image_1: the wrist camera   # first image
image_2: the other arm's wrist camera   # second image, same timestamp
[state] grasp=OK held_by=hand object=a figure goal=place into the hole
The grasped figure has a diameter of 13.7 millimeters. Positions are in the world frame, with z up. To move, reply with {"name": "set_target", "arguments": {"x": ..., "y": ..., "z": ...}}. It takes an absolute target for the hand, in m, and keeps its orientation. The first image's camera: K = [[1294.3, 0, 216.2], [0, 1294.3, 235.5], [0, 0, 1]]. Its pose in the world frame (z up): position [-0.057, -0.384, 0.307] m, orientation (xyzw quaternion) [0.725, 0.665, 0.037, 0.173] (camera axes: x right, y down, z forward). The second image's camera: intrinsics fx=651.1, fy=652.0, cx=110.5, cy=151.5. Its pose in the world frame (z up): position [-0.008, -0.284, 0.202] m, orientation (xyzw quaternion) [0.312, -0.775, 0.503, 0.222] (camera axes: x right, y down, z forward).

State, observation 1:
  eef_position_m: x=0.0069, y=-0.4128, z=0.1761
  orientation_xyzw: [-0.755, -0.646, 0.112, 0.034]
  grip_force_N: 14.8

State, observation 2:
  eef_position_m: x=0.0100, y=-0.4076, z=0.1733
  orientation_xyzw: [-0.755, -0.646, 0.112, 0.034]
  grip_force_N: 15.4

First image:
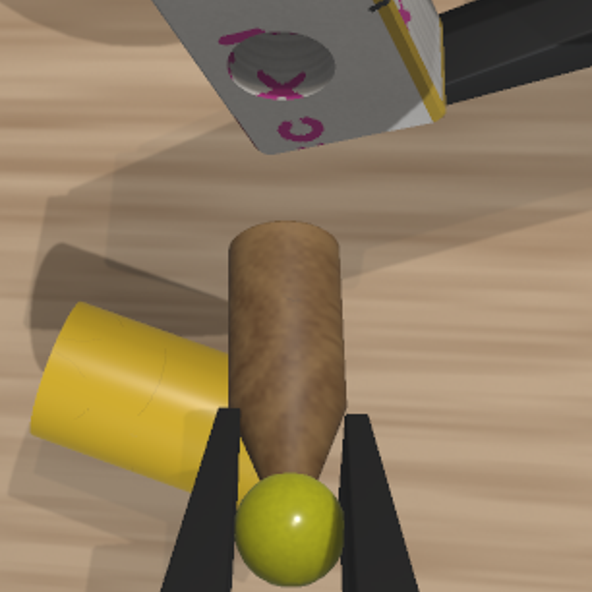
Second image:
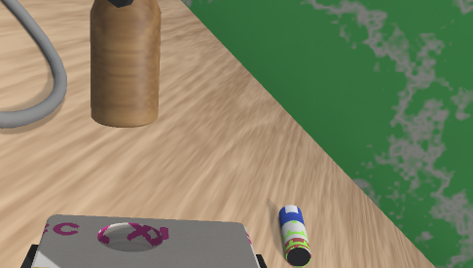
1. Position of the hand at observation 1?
x=0.0069, y=-0.4128, z=0.1761

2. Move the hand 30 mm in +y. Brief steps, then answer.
Now at x=0.0100, y=-0.4076, z=0.1733
Move by x=0.0000, y=0.0300, z=0.0000
x: 0.0100 + 0.0000 = 0.0100
y: -0.4076 + 0.0300 = -0.3776
z: 0.1733 + 0.0000 = 0.1733
Answer: {"name": "set_target", "arguments": {"x": 0.0100, "y": -0.3776, "z": 0.1733}}

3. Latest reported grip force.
15.4 N

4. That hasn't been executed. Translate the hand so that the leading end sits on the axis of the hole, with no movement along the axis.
{"name": "set_target", "arguments": {"x": 0.0085, "y": -0.4085, "z": 0.1746}}
